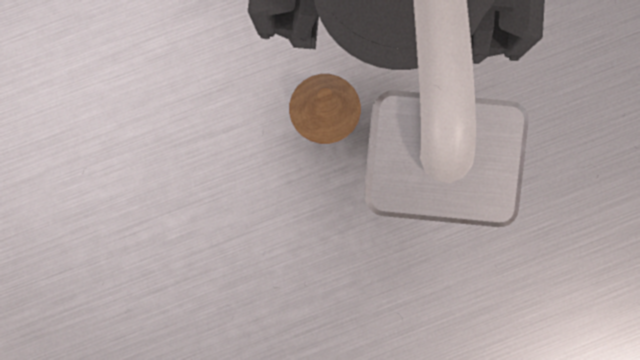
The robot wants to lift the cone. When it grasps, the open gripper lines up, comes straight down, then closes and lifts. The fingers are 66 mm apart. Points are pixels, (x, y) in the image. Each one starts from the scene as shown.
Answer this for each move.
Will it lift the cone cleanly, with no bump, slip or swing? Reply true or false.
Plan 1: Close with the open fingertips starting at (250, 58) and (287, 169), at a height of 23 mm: false
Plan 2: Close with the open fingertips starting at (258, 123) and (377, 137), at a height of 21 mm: false
